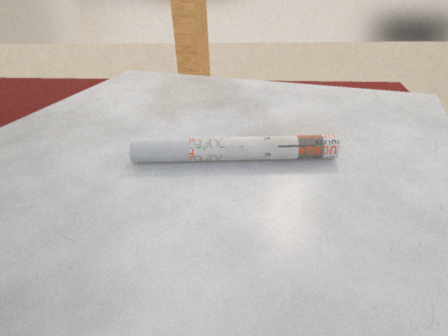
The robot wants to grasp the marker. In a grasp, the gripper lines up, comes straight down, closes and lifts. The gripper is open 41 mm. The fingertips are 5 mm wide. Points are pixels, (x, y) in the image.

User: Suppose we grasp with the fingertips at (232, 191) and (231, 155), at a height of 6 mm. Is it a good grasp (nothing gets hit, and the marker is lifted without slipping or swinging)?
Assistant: No
